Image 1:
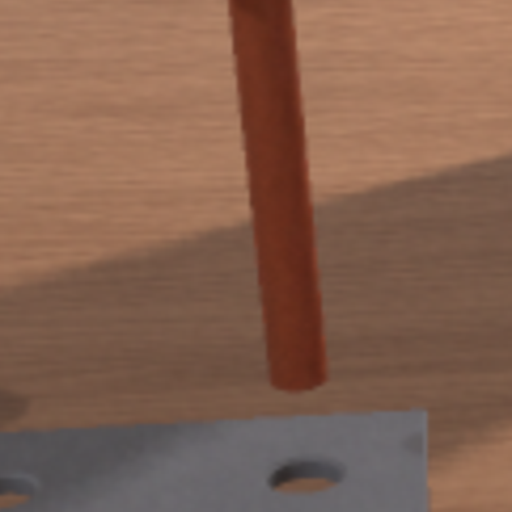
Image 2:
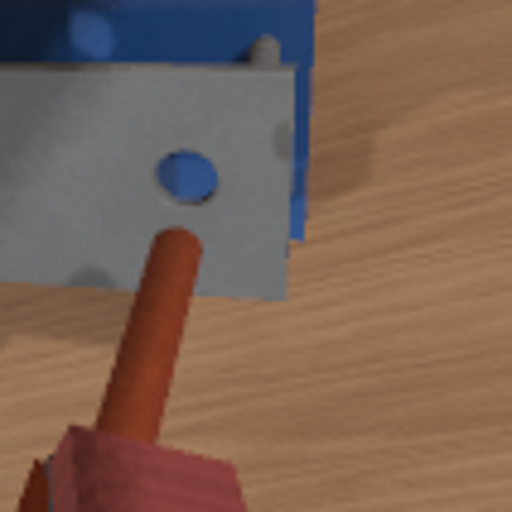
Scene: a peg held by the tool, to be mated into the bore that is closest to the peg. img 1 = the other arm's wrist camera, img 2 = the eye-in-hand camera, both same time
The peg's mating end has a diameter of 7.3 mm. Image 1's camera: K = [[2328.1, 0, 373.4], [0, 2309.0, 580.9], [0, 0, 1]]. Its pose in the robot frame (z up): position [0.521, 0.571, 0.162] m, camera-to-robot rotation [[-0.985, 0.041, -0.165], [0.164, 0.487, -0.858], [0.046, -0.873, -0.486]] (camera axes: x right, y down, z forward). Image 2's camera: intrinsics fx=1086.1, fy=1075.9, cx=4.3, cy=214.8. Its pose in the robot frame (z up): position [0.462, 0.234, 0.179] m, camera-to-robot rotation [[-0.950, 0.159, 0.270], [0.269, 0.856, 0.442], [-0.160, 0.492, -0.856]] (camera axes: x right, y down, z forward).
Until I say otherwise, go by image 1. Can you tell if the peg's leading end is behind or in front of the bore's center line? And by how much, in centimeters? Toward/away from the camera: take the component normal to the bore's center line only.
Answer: In front, 0.33 cm
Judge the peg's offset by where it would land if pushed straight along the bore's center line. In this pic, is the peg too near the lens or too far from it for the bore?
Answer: Too near
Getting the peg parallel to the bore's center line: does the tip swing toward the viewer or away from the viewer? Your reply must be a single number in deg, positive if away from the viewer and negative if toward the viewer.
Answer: -1.3
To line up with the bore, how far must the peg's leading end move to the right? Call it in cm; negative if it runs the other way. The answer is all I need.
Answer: -0.04
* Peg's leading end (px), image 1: (299, 378)
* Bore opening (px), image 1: (304, 474)
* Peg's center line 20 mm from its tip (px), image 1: (283, 226)
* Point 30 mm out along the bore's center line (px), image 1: (284, 253)
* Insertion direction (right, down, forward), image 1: [0.07, 0.87, 0.48]
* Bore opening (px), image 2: (185, 181)
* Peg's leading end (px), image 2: (176, 248)
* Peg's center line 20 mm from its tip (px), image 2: (153, 332)
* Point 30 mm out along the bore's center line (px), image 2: (154, 287)
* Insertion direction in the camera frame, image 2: [0.27, -0.49, 0.83]
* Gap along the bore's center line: 1.47 cm
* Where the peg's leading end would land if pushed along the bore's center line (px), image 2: (190, 199)
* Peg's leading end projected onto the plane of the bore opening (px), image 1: (308, 485)
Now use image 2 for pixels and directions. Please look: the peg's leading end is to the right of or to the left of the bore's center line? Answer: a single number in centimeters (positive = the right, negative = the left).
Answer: 0.15
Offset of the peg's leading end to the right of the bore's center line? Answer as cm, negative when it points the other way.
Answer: 0.15
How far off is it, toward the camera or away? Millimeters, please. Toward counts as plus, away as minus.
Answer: -3.0 mm
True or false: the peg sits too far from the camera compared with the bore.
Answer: True
